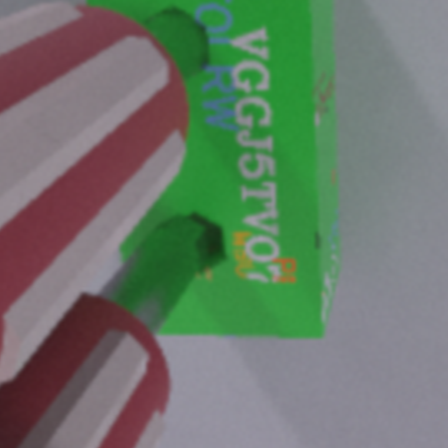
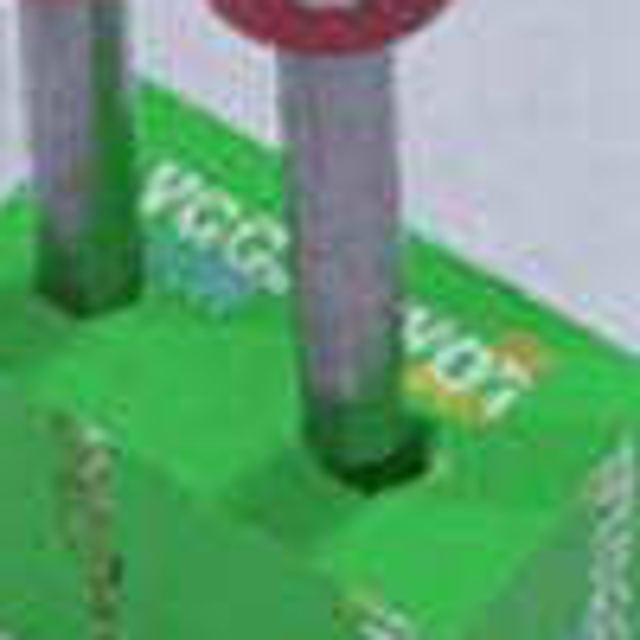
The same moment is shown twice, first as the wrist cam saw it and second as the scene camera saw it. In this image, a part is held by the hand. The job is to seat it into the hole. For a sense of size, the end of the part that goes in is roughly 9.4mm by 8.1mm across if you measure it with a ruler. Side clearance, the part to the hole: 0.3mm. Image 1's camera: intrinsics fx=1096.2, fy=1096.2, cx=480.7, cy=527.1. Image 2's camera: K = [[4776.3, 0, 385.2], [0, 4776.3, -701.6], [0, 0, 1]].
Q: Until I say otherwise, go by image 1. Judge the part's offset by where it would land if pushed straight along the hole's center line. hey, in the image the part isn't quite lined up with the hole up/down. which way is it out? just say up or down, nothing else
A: up

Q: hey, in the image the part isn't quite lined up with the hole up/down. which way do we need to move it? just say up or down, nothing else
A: down

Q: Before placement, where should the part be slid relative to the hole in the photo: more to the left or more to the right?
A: It should be slid more to the right.

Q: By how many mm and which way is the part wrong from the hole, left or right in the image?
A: 1.5 mm left
